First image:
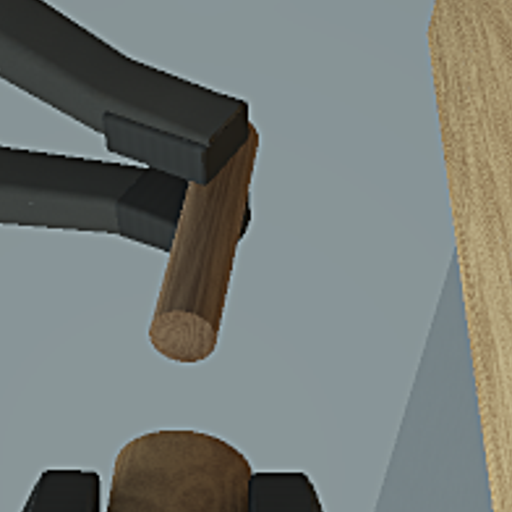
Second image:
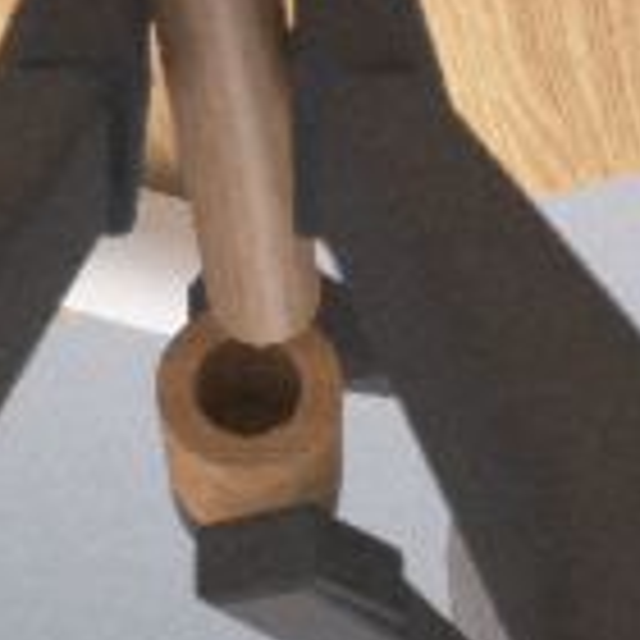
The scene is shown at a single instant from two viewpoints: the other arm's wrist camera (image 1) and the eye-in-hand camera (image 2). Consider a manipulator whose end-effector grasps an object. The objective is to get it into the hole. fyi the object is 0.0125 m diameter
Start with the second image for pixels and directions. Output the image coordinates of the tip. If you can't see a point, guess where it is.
[264, 295]
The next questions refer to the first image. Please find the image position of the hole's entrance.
[183, 472]
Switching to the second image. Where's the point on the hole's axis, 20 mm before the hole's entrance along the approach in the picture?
[241, 308]
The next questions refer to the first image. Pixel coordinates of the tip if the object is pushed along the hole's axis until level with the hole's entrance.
[165, 461]
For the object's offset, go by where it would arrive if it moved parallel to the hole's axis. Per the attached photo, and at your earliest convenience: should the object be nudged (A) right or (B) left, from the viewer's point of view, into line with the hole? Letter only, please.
A
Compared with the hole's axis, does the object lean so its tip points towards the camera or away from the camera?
Towards
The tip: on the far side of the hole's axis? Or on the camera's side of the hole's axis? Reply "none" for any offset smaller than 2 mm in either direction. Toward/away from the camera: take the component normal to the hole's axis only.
Camera's side
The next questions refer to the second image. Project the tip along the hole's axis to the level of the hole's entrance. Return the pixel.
[271, 405]
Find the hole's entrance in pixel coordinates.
[248, 383]
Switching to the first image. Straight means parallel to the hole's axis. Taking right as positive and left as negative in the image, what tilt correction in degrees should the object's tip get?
4.0°
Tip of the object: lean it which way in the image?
Right
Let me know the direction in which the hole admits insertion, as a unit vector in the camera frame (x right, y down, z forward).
[-0.11, 0.80, -0.60]
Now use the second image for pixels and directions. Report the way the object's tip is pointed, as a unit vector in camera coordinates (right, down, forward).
[0.12, 0.66, 0.75]
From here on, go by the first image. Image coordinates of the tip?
[182, 337]
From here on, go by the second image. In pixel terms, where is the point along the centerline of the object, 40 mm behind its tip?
[229, 74]
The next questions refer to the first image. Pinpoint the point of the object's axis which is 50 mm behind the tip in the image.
[221, 178]
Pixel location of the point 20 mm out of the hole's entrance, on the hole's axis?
[194, 384]
